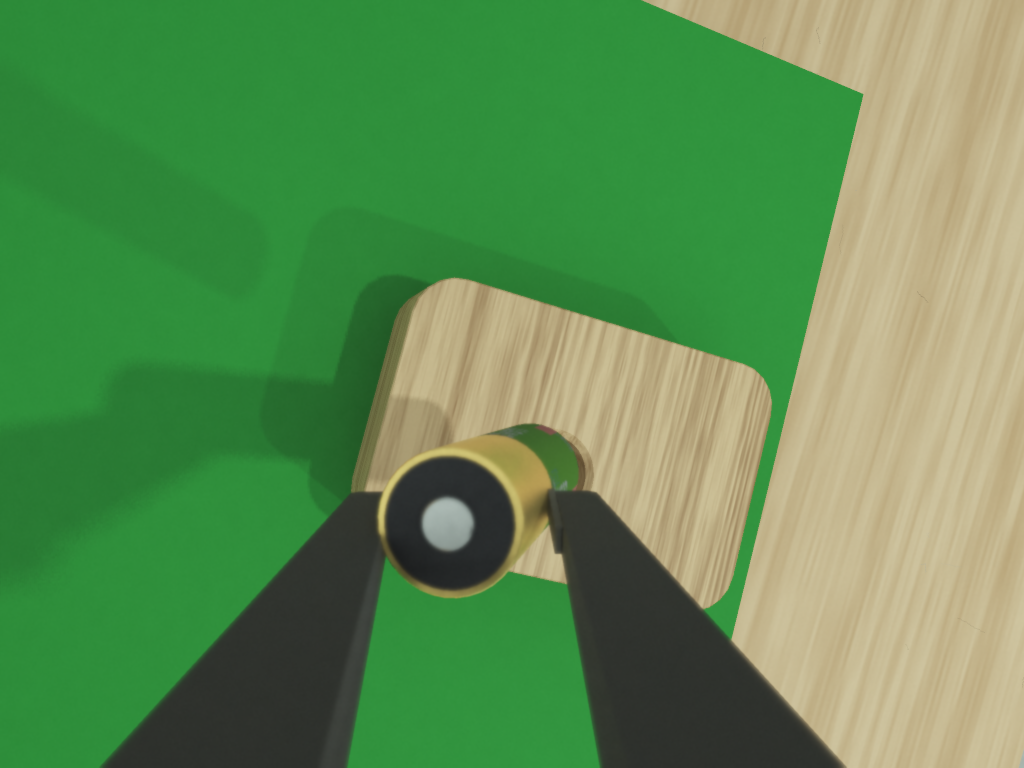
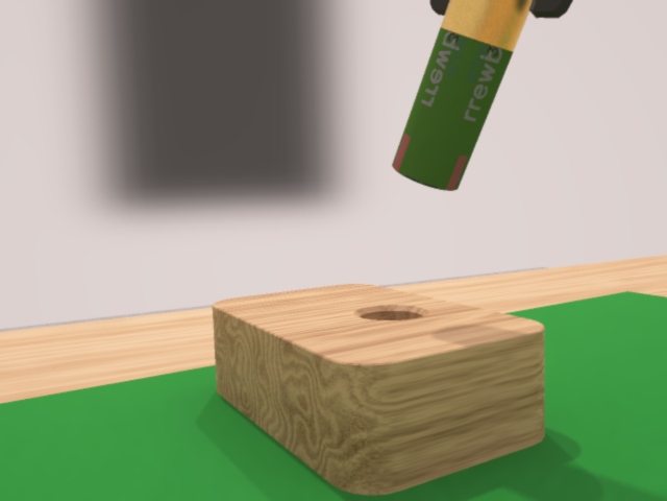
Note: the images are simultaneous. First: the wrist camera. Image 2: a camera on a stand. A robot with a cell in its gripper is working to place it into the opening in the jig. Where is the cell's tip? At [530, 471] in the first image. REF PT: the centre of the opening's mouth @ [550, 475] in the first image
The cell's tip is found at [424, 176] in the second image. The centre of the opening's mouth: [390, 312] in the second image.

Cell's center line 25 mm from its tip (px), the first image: [509, 485]
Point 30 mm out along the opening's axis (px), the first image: [588, 486]
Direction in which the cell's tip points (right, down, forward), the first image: [0.18, -0.01, 0.98]
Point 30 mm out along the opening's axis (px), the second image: [388, 222]
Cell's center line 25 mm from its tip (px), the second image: [455, 95]
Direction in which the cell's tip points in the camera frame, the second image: [-0.29, 0.87, 0.39]
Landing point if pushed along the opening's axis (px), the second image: [427, 322]
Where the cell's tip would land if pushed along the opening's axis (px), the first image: [482, 456]
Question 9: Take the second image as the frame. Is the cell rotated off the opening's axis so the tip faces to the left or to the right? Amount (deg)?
21 degrees left
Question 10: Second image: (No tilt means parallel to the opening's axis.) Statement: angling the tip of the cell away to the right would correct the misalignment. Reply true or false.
true
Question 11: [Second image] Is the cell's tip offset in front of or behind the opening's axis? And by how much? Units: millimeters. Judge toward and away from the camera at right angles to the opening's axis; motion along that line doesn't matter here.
15.7 mm in front
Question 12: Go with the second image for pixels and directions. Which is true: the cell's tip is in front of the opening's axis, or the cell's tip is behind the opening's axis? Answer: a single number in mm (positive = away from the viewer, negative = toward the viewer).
-15.7
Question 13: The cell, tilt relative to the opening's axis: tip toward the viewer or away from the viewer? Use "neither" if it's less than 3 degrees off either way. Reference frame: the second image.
Away
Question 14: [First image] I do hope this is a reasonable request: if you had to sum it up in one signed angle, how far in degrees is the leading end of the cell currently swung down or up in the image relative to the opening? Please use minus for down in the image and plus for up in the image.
+8°
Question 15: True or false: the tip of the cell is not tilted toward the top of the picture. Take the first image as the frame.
False
